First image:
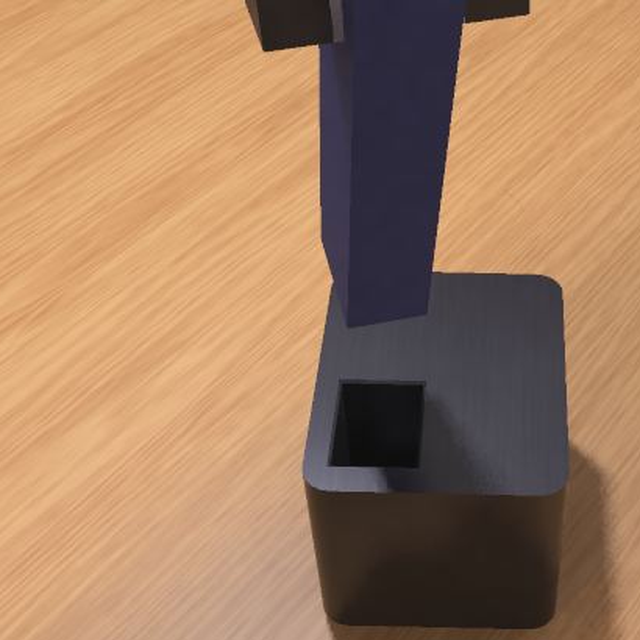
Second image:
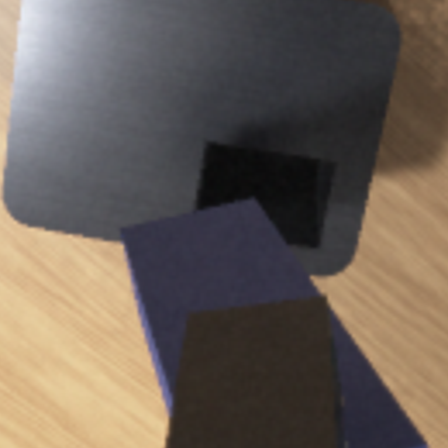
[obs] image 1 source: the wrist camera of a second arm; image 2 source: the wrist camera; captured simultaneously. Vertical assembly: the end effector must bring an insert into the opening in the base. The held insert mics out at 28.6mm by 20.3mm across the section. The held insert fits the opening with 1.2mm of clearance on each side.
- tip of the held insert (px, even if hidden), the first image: [373, 277]
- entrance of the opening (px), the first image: [378, 422]
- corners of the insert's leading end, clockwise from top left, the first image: [324, 241], [395, 230], [423, 314], [349, 327]
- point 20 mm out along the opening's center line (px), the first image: [373, 368]
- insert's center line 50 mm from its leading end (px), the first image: [380, 137]
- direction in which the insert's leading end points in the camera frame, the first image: [-0.13, 0.47, 0.87]
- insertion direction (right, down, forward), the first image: [-0.02, 0.66, 0.75]
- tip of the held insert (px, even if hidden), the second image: [195, 257]
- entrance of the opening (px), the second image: [264, 197]
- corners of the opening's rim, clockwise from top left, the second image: [208, 143], [336, 165], [318, 250], [194, 229]
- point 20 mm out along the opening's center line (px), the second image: [262, 231]
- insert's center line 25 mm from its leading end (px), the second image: [217, 303]
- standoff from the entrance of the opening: 38.7 mm
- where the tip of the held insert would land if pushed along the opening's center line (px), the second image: [208, 189]
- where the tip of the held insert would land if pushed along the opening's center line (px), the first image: [381, 386]
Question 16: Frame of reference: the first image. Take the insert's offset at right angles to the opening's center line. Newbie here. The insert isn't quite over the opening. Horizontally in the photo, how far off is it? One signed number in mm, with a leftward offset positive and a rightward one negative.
-1.6 mm
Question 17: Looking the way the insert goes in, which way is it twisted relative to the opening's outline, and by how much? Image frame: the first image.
Counterclockwise, 18.6°
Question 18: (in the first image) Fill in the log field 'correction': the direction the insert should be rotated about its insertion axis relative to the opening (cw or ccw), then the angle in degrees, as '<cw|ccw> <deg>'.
cw 18.6
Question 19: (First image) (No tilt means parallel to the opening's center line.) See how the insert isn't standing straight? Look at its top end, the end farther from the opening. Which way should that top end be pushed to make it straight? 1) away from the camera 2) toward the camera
1
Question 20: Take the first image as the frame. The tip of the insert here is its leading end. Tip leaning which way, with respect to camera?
Away from the camera.
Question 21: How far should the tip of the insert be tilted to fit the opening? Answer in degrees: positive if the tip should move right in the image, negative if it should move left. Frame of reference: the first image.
+4.4°
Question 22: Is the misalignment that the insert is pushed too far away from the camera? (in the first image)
Yes
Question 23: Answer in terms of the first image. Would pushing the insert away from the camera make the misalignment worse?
Yes
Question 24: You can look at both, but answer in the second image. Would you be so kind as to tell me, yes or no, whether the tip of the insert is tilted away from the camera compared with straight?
Yes
